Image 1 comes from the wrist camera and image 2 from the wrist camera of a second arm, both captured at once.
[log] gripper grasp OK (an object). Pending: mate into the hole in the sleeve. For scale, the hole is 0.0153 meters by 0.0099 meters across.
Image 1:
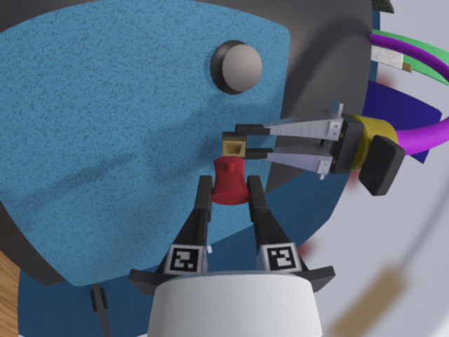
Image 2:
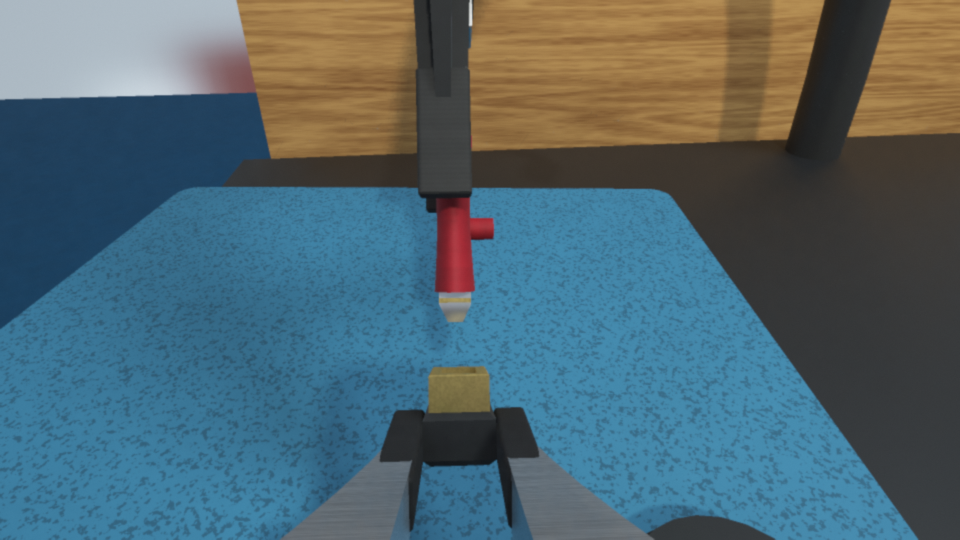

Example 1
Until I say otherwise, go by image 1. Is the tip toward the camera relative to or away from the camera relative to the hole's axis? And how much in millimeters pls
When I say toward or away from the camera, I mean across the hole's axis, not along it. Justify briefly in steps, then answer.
Image 1: tip at (228, 157), hole at (233, 149)
Image 2: tip at (455, 320), hole at (458, 370)
Let g be the gap along the axis, d the offset away from image 1's camera, and s the offset to the right in image 1
s ≈ -3.8 mm
In image 1 it looks 7.3 mm out along the axis: 0.45 g + 0.89 d + 0.02 s = 7.3
In image 2 it looks 14.6 mm out along the axis: 0.99 g + 0.01 d - 0.1 s = 14.6
Solving: g = 14.4 mm, d = 1.0 mm
So: 1.0 mm away
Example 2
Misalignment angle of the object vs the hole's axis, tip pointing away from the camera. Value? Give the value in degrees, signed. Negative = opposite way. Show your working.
If it were straight, the object would be seen about 29° from end-on
It's seen about 30° from end-on
Its rear end leans 30 - 29 = 1° away from the camera, so its tip points toward the camera
So: -1
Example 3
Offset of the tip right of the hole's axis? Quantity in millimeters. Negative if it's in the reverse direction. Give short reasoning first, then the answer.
Tip at (228, 157), hole at (233, 149)
Gap along the axis ≈ 14.2 mm
Pushed straight in, it lands at (229, 149)
Its miss has a component of 4.0 px left
Scale that way ≈ 1.04 px/mm
Offset = 4.0 / 1.04 = 3.8 mm
So: -3.8
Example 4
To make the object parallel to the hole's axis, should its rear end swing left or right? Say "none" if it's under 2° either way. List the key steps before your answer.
Tip at (228, 157)
50 mm back along its center line: (230, 194)
If it were straight, that would be at (224, 193)
The difference has a component of 5.9 px right
At about 1.5 px/mm, that's 5.9 / 1.5 = 3.9 mm
Its rear end leans asin(3.9 / 50) = 4° that way, so its tip points left
So: left
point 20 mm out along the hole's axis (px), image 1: (233, 159)
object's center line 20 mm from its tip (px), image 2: (454, 254)
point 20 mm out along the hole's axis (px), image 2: (457, 301)
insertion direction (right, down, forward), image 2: [0.02, 1.00, -0.08]
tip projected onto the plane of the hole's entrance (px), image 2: (456, 368)
